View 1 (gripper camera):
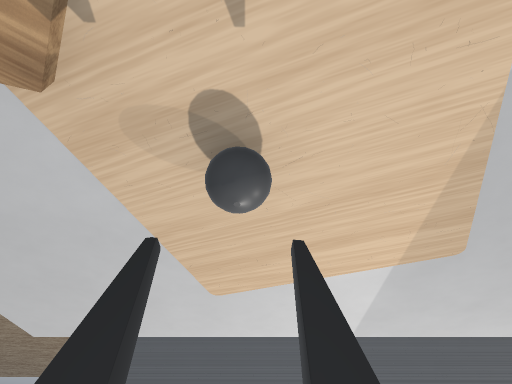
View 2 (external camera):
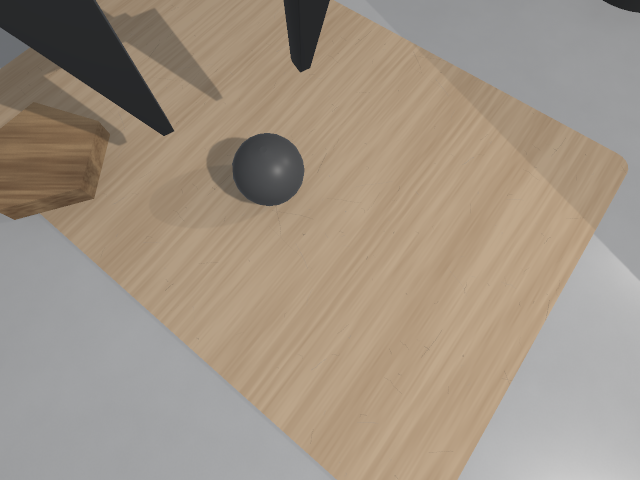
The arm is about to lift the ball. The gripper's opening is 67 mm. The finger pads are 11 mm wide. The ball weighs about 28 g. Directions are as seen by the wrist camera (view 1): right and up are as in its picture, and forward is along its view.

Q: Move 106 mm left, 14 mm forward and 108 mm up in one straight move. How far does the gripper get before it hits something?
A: About 119 mm

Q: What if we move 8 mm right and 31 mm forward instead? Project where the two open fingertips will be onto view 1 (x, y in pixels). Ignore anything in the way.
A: [189, 233] and [298, 235]

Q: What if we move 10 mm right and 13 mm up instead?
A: [178, 216] and [310, 218]

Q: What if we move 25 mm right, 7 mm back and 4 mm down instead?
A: [206, 252] and [345, 255]
